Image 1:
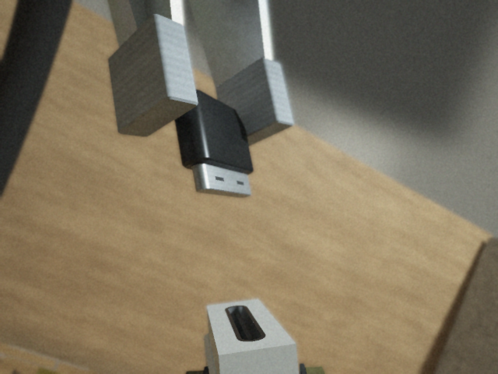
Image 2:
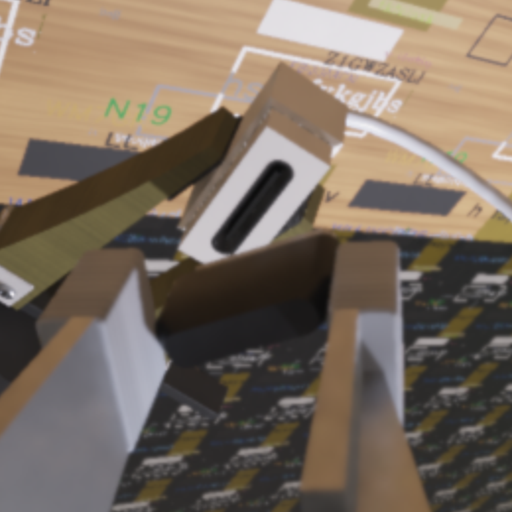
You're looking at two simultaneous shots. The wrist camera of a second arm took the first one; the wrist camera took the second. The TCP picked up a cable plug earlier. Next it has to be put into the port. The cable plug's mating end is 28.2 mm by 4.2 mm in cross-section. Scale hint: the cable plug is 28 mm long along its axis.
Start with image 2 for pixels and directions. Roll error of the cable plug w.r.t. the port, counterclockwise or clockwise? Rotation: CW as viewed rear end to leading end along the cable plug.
Clockwise
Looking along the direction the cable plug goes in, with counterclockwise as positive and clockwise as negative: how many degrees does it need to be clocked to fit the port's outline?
35°
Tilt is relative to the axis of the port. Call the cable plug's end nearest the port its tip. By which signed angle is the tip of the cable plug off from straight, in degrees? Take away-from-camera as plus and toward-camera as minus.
+10°
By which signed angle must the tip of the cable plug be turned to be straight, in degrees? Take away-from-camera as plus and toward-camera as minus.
-10°
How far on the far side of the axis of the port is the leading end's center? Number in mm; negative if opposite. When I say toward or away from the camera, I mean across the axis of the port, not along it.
-13.7
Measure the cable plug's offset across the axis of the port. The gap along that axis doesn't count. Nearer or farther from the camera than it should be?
nearer
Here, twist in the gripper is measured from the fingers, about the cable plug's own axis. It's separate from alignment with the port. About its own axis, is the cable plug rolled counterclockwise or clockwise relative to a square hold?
Counterclockwise
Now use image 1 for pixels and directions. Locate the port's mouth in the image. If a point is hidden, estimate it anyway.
(242, 320)
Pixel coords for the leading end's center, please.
(226, 194)
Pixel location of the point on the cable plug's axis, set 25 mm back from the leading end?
(211, 113)
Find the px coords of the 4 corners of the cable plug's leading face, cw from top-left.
(193, 192), (206, 188), (253, 195), (241, 198)
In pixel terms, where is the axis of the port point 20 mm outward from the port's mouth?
(236, 240)
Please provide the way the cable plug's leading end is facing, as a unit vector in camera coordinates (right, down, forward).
[0.19, 0.96, -0.19]
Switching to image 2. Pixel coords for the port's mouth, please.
(251, 209)
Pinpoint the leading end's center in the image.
(264, 255)
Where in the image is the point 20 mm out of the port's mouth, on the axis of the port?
(236, 264)
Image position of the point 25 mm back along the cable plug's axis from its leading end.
(244, 324)
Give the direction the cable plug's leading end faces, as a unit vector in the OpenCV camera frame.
[-0.01, -0.50, 0.86]
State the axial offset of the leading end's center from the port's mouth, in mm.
32.1 mm
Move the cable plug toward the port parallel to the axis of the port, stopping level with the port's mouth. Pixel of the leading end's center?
(286, 164)
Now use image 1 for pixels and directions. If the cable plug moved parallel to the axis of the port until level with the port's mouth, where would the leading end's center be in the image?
(235, 306)
